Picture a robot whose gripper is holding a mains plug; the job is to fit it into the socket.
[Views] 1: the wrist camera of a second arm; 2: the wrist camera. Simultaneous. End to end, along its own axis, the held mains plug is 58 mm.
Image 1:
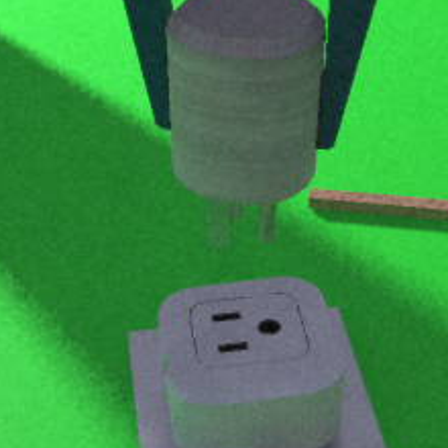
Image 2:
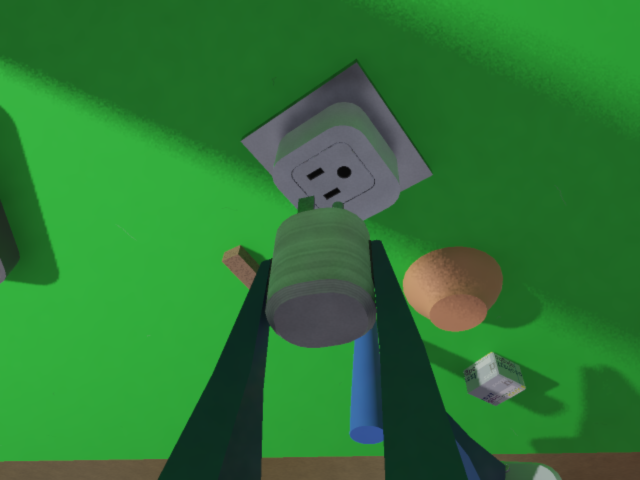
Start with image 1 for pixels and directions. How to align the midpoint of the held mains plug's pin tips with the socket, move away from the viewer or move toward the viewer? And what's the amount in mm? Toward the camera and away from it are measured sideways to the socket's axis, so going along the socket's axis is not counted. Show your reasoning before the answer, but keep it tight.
Image 1: tip at x=243, y=235, socket at x=248, y=329
Image 2: tip at x=323, y=208, socket at x=333, y=178
Let g be the gap along the axis, d the offset away from image 1's camera, and s the offset to the right in image 1
s ≈ -0.5 mm
In image 1 it looks 24.0 mm out along the axis: 0.76 g + 0.66 d = 24.0
In image 2 it looks 11.9 mm out along the axis: 0.55 g - 0.72 d - 0.43 s = 11.9
Solving: g = 27.5 mm, d = 4.7 mm
Answer: Toward, 4.7 mm

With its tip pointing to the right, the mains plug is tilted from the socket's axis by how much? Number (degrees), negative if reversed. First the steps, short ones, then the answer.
Tip at x=243, y=235
50 mm back along its center line: x=246, y=47
If it were straight, that would be at x=238, y=46
The difference has a component of 8.2 px to the right
At about 4.55 px/mm, that's 8.2 / 4.55 = 1.8 mm
Its tail end leans asin(1.8 / 50) = 2° that way, so its tip points to the left
Answer: -2

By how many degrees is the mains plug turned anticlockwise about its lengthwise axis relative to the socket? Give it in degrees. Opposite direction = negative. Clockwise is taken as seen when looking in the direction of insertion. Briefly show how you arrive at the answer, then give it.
Across its tip, its midline runs from x=212, y=230 to x=274, y=239
Matched to the socket, that would run from x=211, y=237 to x=275, y=232
So it's rolled about 22° clockwise
Answer: -22
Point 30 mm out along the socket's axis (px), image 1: x=245, y=238
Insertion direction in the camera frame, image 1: [0.04, 0.68, 0.73]
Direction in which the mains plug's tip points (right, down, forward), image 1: [0.01, 0.67, 0.74]
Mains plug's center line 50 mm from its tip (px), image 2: x=321, y=302
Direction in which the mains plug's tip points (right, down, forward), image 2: [0.02, -0.65, 0.76]
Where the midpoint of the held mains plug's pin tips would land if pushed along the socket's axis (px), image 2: x=326, y=170
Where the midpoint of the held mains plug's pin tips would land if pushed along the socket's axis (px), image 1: x=246, y=317

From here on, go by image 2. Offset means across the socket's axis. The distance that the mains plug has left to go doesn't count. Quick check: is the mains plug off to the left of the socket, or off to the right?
It's off to the left.

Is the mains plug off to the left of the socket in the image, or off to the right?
It's off to the left.
